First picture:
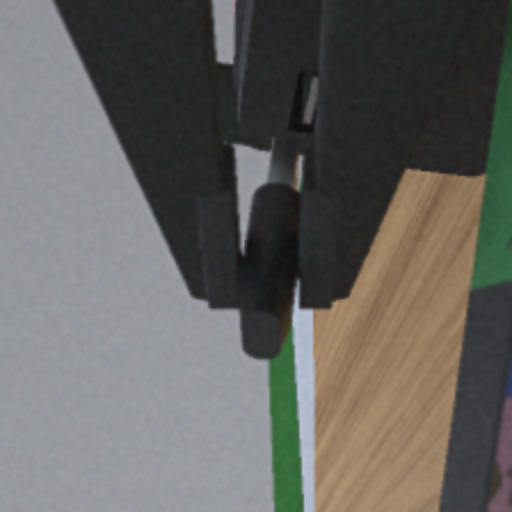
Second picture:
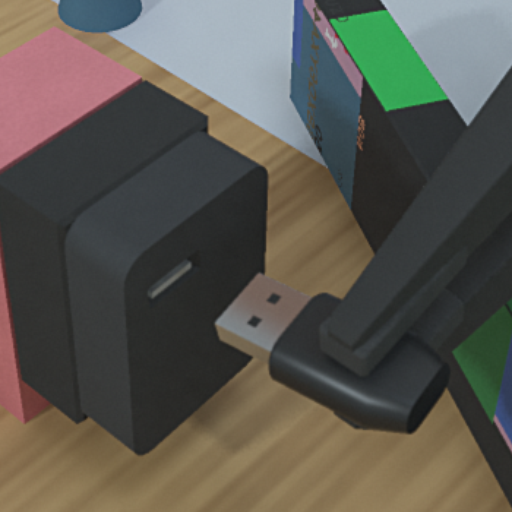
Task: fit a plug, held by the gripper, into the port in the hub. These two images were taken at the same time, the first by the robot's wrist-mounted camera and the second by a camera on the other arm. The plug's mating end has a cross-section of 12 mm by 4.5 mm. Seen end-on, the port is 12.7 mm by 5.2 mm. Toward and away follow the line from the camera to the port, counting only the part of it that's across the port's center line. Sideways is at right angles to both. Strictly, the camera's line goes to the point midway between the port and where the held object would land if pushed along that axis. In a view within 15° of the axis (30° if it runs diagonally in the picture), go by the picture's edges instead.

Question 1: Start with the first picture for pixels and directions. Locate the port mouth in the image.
(306, 103)

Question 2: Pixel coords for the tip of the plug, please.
(286, 166)

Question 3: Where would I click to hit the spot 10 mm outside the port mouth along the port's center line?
(307, 149)

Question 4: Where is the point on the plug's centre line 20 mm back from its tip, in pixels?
(272, 257)

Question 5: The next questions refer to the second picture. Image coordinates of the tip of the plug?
(238, 305)

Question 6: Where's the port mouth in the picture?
(174, 278)

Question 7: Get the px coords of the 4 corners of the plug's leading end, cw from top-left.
(258, 271), (263, 289), (219, 339), (213, 322)

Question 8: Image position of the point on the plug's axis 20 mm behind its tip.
(339, 355)

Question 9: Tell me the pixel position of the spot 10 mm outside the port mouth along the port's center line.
(218, 308)

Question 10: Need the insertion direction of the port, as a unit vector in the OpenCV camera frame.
[-0.75, -0.42, 0.51]

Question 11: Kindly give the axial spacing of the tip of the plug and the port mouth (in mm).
14

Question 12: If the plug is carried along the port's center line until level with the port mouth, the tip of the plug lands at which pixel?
(174, 262)

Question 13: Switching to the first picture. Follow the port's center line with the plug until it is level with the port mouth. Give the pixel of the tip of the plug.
(285, 100)

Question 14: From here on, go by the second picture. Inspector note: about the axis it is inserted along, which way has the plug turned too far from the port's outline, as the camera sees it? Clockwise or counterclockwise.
counterclockwise

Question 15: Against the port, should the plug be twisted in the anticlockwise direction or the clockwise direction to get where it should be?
clockwise

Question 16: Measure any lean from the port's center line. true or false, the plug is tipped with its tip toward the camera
false

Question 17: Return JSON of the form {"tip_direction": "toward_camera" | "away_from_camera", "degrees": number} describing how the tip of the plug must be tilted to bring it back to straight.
{"tip_direction": "toward_camera", "degrees": 4}

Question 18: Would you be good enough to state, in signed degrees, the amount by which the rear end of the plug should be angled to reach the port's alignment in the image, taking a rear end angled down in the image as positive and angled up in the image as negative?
+6°

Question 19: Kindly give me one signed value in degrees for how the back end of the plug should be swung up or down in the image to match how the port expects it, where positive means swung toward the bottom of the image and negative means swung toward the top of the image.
+6°

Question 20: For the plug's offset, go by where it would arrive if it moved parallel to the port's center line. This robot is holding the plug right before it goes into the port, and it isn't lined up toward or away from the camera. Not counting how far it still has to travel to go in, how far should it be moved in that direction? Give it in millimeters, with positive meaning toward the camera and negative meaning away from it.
-3 mm

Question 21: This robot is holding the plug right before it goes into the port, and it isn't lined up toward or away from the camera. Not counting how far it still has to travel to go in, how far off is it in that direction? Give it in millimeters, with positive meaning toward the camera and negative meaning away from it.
+3 mm

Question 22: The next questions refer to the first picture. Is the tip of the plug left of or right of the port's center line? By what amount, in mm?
4 mm left
